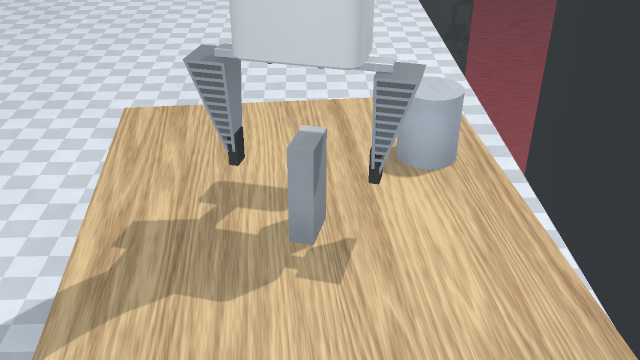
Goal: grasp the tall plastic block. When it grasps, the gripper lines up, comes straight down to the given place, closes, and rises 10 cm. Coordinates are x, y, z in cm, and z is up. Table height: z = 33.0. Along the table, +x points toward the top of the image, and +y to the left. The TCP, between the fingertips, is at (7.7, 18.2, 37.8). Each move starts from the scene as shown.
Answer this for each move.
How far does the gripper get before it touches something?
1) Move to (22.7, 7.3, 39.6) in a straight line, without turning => About 11.5 cm
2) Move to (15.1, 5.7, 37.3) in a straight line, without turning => All the way
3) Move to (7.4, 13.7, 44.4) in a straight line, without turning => All the way
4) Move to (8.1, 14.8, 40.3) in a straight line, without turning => All the way
